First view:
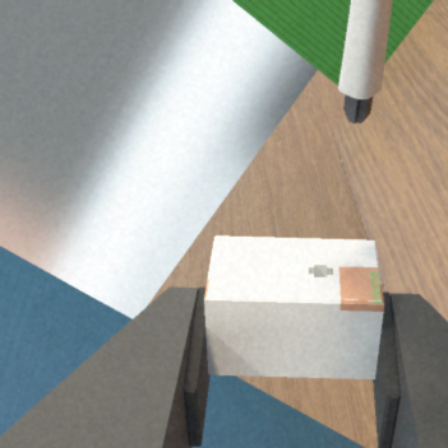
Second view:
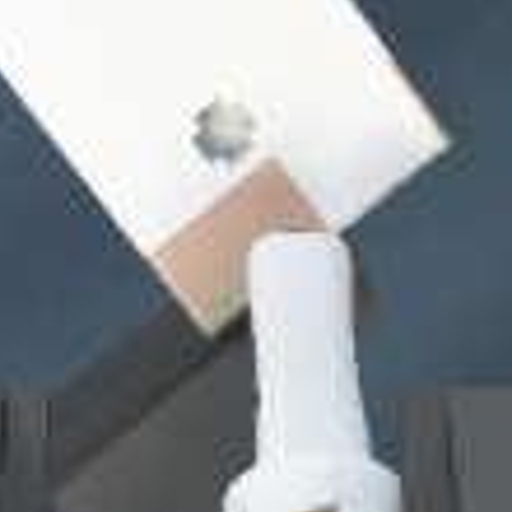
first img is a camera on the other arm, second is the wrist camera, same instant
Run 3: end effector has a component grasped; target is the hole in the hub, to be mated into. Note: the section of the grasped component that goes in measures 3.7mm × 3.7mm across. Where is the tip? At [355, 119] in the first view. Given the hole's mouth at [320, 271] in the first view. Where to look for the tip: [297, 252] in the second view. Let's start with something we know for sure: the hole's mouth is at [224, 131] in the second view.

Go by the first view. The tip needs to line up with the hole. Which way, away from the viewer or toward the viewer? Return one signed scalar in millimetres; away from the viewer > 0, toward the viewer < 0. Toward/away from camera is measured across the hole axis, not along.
0
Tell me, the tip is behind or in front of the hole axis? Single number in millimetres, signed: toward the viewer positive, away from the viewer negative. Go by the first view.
0
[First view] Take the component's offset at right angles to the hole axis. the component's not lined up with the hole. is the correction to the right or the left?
to the left
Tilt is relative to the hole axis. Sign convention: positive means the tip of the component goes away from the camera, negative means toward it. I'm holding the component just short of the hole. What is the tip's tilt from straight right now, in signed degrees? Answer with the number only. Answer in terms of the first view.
8
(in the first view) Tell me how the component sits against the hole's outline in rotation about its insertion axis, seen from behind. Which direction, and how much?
Clockwise, 35 degrees
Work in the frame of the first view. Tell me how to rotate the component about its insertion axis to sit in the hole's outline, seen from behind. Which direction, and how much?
Counterclockwise, 35 degrees
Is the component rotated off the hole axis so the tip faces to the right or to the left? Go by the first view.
left
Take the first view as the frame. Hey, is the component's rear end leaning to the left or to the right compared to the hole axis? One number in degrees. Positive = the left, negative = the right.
-3
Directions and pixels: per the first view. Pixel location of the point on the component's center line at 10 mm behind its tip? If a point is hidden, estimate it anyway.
[365, 52]
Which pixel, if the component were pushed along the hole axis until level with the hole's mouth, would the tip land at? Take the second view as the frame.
[255, 181]
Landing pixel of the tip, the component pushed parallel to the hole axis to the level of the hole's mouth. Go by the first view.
[343, 272]
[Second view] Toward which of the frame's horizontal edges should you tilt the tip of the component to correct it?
Toward the bottom edge
